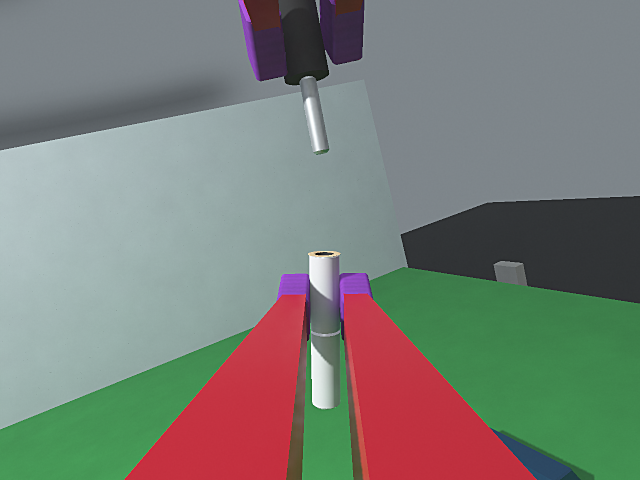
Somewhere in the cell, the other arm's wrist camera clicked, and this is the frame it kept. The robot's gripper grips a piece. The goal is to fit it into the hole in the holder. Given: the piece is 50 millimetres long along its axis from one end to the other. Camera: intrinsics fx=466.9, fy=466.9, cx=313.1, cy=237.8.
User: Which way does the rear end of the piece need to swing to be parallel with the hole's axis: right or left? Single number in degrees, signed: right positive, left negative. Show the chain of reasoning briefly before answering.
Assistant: Tip at (321, 153)
30 mm back along its center line: (297, 26)
If it were straight, that would be at (319, 20)
The difference has a component of 22.9 px left
At about 4.31 px/mm, that's 22.9 / 4.31 = 5.3 mm
Its rear end leans asin(5.3 / 30) = 10° that way, so its tip points right
Answer: +10
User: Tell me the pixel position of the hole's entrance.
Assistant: (324, 253)
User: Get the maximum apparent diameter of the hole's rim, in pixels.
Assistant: 19
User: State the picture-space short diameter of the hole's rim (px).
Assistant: 4
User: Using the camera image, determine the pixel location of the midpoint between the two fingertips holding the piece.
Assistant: (304, 58)
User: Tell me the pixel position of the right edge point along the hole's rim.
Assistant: (333, 253)
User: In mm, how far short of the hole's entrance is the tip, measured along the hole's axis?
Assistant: 24.1 mm
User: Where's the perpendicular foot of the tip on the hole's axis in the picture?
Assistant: (322, 153)
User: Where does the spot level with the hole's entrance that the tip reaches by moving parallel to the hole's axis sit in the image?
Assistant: (323, 252)
